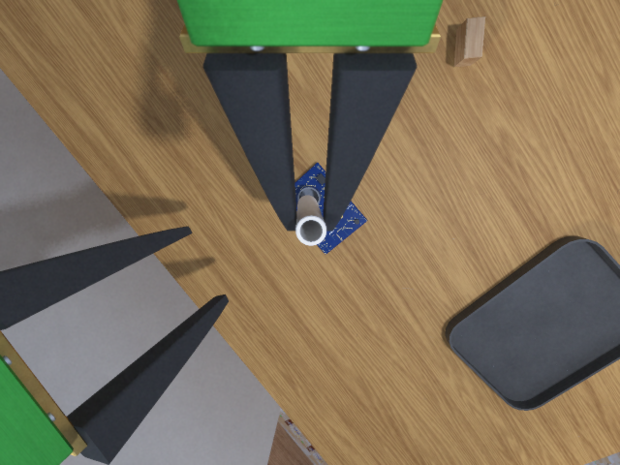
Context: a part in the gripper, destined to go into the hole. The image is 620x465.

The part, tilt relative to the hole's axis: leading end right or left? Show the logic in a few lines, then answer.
Leading end at (307, 205)
50 mm back along its center line: (309, 215)
If it were straight, that would be at (300, 214)
The difference has a component of 8.0 px right
At about 1.24 px/mm, that's 8.0 / 1.24 = 6.5 mm
Its tail end leans asin(6.5 / 50) = 7° that way, so its leading end points left
So: left
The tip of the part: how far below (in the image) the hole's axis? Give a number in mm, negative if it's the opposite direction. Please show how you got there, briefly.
Leading end at (307, 205), hole at (308, 198)
Gap along the axis ≈ 17.8 mm
Pushed straight in, it lands at (309, 202)
Its miss has a component of 4.0 px down in the image
Scale that way ≈ 0.97 px/mm
Offset = 4.0 / 0.97 = 4.1 mm
So: 4.1
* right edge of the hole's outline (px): (318, 198)
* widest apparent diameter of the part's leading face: 20 px
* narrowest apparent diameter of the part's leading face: 20 px
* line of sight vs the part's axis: 9 degrees
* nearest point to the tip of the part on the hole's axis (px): (306, 200)
